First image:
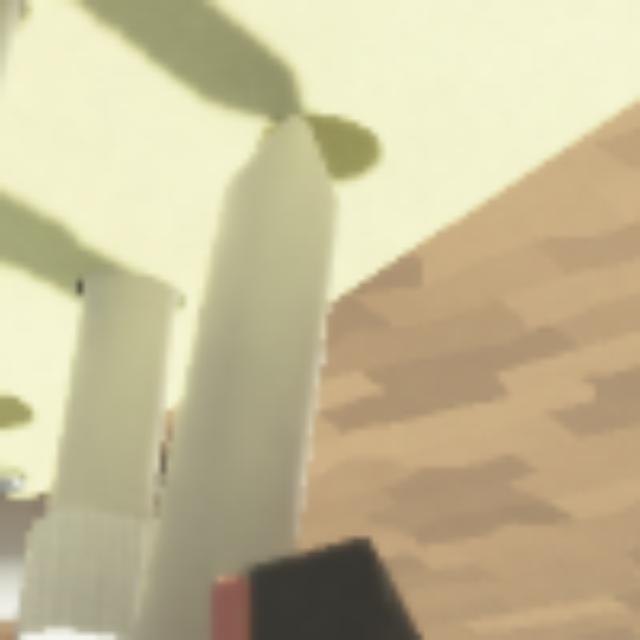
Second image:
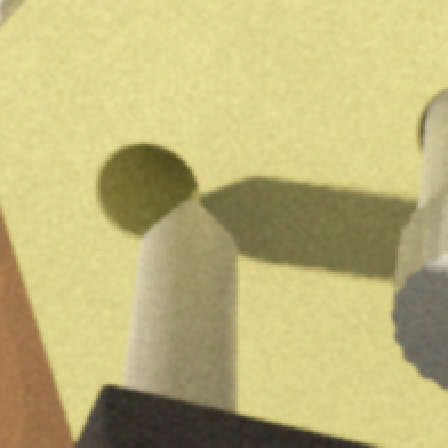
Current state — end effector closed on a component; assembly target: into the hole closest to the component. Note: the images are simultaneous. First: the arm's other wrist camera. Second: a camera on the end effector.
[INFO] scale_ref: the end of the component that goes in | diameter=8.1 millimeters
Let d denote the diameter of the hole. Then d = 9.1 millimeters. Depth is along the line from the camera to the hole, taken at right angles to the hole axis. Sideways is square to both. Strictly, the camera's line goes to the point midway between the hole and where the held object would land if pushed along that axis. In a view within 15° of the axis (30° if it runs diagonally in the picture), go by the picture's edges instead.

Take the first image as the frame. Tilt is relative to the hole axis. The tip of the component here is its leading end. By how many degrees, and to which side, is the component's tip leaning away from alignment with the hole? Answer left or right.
4 degrees, right
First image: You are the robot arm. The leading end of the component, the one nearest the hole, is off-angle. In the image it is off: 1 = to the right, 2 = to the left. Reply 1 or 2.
1
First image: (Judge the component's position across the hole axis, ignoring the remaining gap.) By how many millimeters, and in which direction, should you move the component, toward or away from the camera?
3.6 mm away from the camera
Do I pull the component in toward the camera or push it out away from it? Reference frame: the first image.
Push it out away from the camera, 3.6 mm.
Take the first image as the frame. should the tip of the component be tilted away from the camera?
no
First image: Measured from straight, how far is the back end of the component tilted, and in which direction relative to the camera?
9°, toward the camera
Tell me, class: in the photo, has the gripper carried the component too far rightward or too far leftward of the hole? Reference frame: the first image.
It has carried it too far leftward.
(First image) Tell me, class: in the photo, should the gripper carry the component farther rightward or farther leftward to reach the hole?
It should carry it farther rightward.
